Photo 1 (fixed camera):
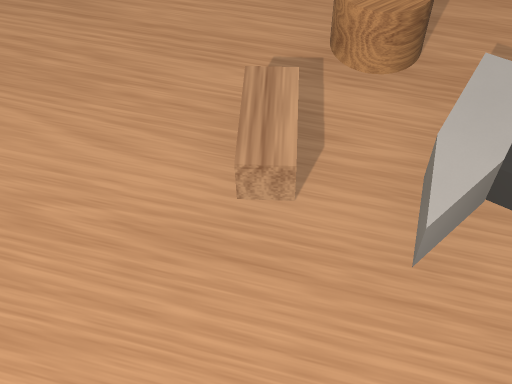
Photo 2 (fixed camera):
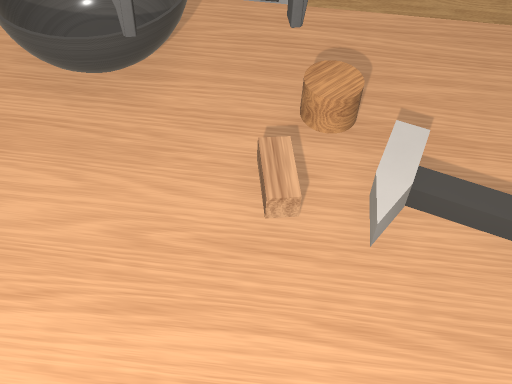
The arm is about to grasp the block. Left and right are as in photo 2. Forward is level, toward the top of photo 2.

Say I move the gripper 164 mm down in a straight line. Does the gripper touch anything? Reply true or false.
true
